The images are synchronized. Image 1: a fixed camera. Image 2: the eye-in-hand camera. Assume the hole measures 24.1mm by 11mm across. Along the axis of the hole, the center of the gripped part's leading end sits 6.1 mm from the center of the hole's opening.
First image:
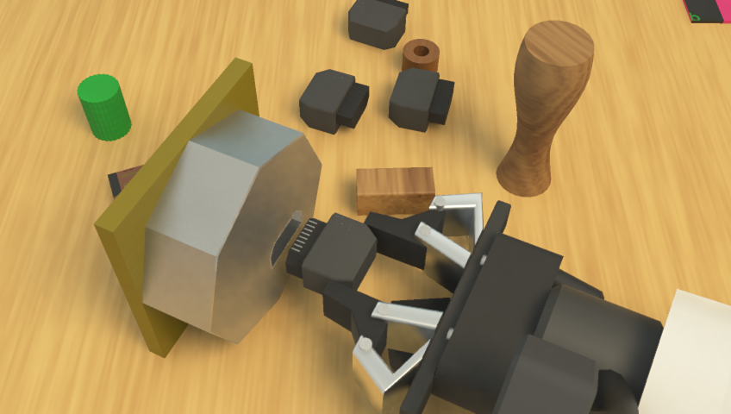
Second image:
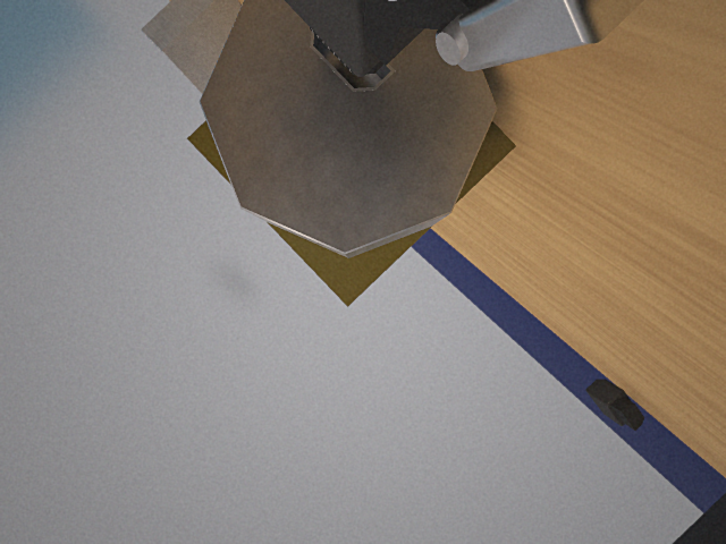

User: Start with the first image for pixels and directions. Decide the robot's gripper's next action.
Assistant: It's lined up and straight, so slide it straight in.
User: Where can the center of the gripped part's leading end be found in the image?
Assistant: [299, 241]
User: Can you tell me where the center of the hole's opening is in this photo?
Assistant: [286, 236]
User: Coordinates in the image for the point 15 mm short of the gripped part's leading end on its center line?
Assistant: [334, 255]
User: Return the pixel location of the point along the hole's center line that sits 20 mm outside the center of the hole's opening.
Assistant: [331, 254]
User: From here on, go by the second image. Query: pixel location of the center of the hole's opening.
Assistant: [347, 53]
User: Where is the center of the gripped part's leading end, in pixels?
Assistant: [346, 39]
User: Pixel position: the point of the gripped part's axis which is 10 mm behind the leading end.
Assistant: [344, 9]
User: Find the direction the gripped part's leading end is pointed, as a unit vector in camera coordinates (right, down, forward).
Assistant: [0.00, 0.00, 1.00]
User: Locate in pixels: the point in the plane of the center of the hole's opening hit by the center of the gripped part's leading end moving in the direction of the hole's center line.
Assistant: [347, 54]
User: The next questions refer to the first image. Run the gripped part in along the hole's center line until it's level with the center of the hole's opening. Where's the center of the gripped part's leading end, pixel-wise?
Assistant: [286, 236]
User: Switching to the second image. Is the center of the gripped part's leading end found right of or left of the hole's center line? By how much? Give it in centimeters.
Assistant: 0.0 cm
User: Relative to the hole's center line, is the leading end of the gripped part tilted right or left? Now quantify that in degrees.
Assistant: 0°
